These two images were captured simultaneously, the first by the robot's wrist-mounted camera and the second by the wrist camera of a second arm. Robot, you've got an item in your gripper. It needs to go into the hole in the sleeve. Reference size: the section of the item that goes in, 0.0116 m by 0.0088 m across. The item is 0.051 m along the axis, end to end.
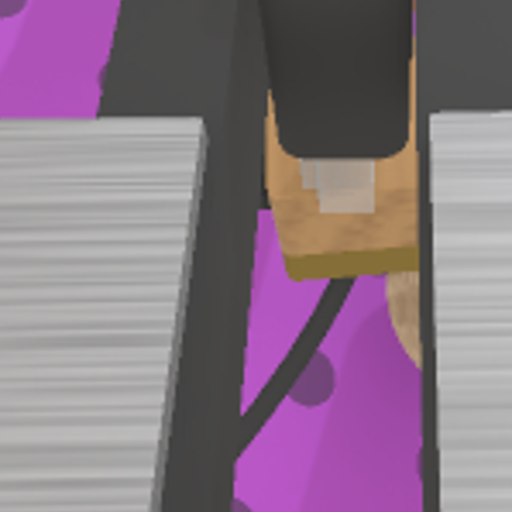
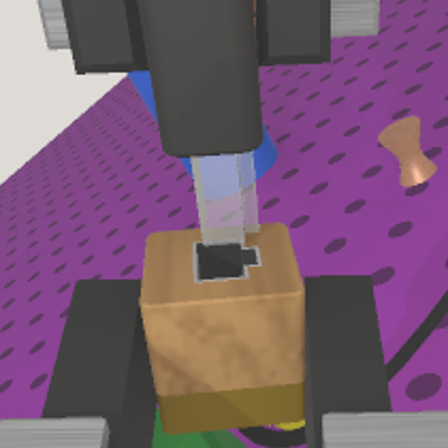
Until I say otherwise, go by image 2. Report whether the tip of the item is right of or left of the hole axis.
Right

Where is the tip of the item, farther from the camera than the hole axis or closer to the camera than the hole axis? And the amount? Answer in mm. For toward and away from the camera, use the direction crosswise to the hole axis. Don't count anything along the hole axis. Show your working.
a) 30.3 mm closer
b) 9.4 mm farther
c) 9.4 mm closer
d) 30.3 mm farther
Image 2: leading end at (225, 228), hole at (219, 259)
Image 1: leading end at (348, 172), hole at (355, 111)
Let g be the gap along the axis, d the offset away from image 2's camera, and s the offset to the right in image 2
s ≈ 1.3 mm
In image 2 it looks 4.9 mm out along the axis: 0.88 g + 0.47 d = 4.9
In image 1 it looks -7.5 mm out along the axis: 0.56 g - 0.83 d + 0.02 s = -7.5
Solving: g = 0.5 mm, d = 9.4 mm
Answer: b

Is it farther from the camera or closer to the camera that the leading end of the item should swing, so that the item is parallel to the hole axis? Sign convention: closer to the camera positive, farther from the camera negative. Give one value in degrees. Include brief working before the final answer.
Leading end at (225, 228)
30 mm back along its center line: (201, 30)
If it were straight, that would be at (207, 29)
The difference has a component of 0.5 px closer to the camera
At about 1.4 px/mm, that's 0.5 / 1.4 = 0.4 mm
Its tail end leans asin(0.4 / 30) = 1° that way, so its leading end points farther from the camera
Answer: +1
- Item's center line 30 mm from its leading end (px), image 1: (340, 21)
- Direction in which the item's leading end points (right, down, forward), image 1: [-0.02, 0.64, 0.77]
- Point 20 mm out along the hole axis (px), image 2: (207, 127)
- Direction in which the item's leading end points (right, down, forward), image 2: [0.06, 0.80, 0.59]
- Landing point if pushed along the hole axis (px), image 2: (225, 231)
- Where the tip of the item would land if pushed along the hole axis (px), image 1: (348, 174)

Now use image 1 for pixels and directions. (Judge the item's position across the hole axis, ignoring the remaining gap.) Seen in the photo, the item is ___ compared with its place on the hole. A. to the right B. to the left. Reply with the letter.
B

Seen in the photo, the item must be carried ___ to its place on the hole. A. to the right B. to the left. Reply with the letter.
A
